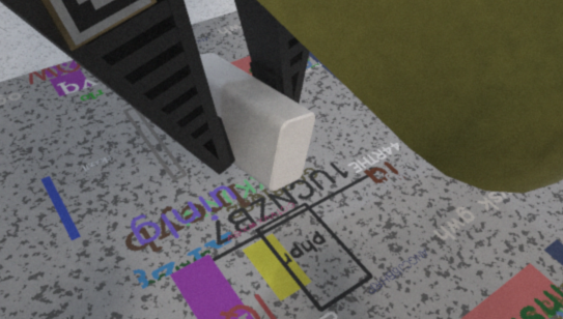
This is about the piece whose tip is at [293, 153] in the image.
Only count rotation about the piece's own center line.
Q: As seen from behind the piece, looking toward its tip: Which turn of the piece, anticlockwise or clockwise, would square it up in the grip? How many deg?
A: 24 degrees clockwise

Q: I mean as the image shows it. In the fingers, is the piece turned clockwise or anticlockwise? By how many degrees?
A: 24 degrees clockwise
